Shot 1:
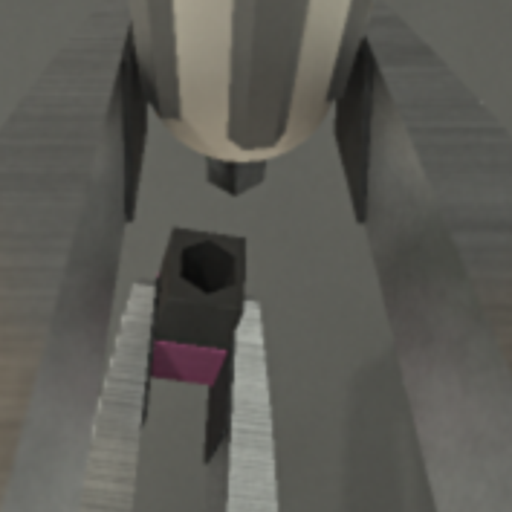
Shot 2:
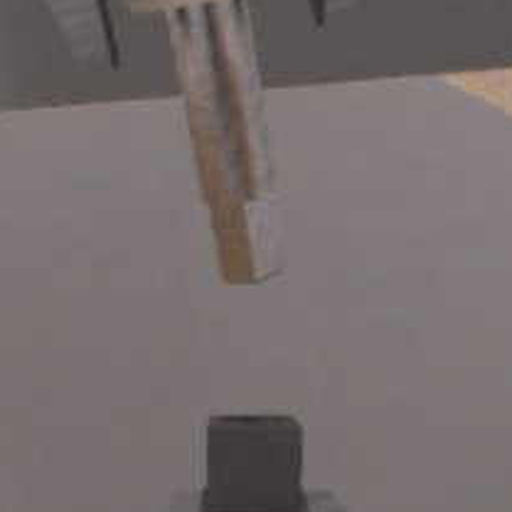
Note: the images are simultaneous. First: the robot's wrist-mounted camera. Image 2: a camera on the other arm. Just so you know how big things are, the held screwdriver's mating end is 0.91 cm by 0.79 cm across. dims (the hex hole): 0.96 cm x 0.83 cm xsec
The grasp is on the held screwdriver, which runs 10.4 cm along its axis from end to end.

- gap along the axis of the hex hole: 18.2 mm
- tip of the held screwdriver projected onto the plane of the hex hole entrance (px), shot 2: [251, 416]
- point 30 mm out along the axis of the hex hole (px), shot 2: [254, 171]
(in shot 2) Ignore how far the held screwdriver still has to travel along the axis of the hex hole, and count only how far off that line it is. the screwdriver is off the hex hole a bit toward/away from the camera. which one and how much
away, 4.7 mm
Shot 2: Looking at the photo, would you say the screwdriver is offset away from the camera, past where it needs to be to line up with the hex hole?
Yes
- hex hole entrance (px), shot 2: [253, 419]
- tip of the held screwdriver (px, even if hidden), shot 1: [235, 166]
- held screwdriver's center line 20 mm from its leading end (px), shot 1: [238, 115]
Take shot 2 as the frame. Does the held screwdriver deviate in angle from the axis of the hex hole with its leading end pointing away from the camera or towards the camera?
away
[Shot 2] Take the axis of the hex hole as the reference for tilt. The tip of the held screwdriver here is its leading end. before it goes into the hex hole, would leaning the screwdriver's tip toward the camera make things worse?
no
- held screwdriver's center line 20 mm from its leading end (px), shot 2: [224, 108]
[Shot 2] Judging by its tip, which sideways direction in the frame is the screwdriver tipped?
Right
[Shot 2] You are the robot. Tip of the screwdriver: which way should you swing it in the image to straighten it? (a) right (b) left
b
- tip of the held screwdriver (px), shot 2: [252, 273]
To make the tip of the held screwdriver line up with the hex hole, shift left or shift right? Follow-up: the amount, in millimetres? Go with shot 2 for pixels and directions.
0.2 mm right
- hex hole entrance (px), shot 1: [208, 266]
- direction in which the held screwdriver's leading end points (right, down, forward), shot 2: [0.17, 0.85, 0.50]
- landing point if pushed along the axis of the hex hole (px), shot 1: [209, 239]
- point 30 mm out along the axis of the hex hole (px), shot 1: [254, 140]
